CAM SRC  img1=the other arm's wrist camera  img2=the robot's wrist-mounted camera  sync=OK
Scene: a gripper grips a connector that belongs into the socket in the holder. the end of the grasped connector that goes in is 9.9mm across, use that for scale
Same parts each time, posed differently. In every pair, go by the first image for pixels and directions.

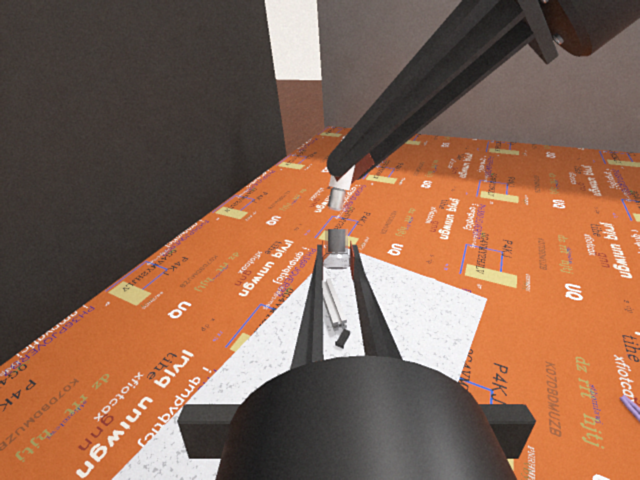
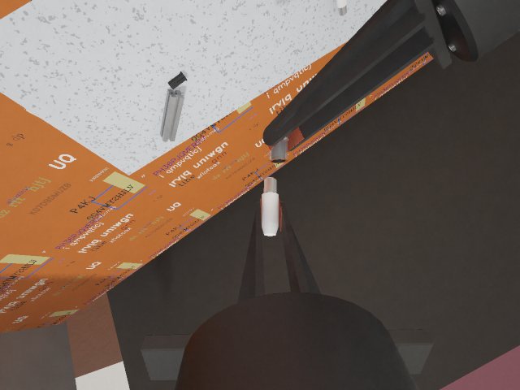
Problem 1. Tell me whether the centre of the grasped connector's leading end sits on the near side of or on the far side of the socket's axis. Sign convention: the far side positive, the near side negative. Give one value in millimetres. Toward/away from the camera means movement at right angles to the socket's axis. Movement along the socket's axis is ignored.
9.6
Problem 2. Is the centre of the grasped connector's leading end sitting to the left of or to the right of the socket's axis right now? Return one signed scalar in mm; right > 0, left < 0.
-1.6
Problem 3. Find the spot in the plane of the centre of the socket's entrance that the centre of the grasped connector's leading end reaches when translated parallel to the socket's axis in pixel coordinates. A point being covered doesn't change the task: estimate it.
(334, 229)

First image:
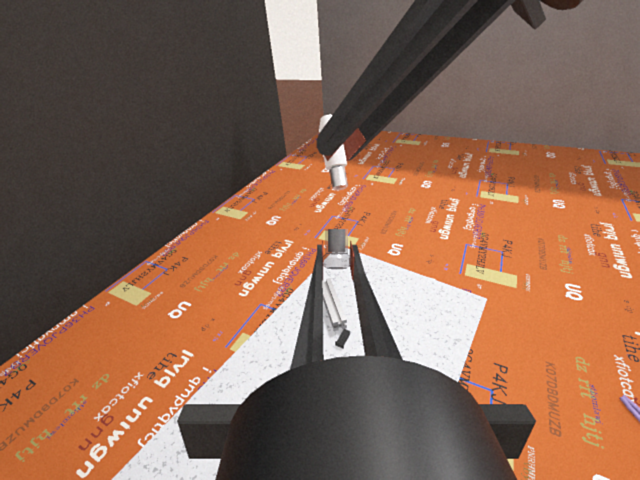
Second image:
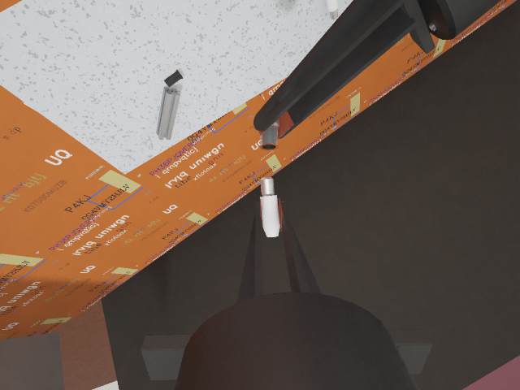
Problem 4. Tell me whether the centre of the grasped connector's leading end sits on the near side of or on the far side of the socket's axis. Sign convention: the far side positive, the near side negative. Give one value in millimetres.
1.4
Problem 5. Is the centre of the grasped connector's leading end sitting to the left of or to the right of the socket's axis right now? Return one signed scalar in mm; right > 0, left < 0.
2.3
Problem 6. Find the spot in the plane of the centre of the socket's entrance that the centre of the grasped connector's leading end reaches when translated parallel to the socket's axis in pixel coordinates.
(340, 229)

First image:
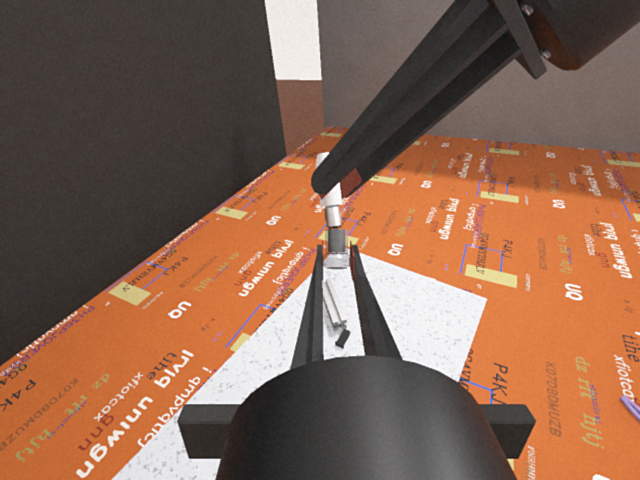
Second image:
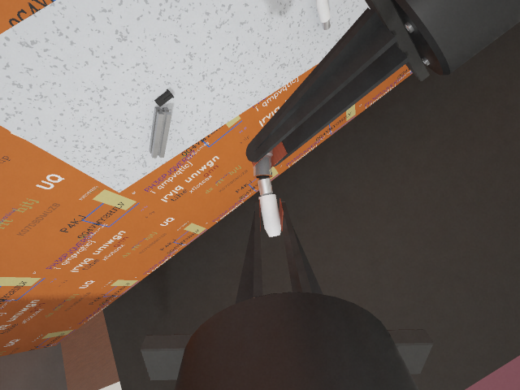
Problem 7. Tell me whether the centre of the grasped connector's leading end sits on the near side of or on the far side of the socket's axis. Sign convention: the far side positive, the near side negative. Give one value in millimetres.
0.4
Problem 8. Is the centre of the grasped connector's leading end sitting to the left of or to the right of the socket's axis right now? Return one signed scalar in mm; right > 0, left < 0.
-1.4
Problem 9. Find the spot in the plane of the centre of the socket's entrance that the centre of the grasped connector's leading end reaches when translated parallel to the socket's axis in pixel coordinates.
(334, 229)

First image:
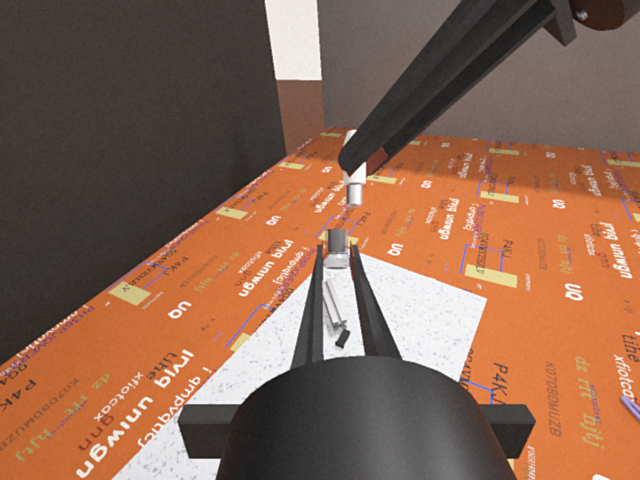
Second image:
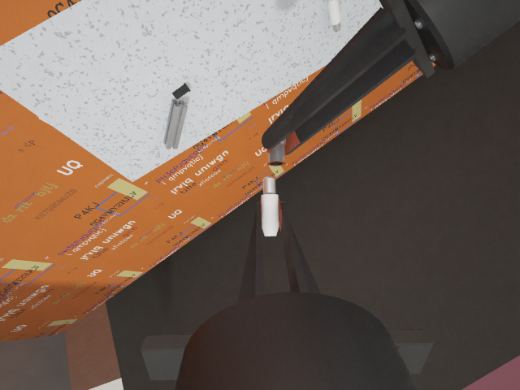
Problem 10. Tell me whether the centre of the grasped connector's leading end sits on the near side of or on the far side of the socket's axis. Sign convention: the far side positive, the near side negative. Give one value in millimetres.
-0.4
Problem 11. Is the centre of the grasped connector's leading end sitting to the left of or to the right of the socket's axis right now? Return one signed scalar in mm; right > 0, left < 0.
10.7
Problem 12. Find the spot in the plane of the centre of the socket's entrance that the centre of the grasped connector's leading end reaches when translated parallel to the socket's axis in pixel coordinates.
(354, 229)

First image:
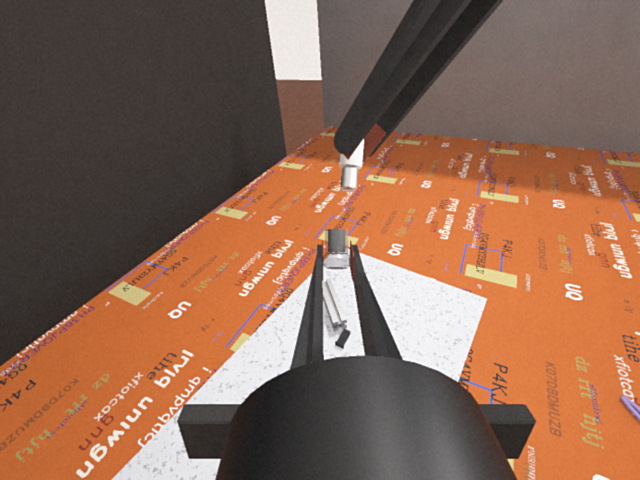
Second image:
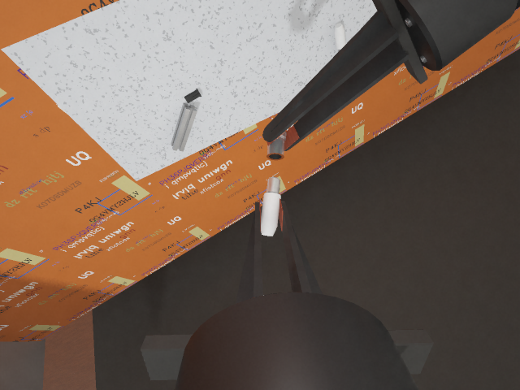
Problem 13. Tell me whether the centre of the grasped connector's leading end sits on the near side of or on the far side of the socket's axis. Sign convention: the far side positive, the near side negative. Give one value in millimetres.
-5.5
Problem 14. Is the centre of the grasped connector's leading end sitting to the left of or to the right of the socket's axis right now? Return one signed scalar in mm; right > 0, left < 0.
7.0
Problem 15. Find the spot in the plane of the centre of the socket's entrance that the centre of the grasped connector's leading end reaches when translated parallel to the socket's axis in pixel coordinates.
(348, 229)
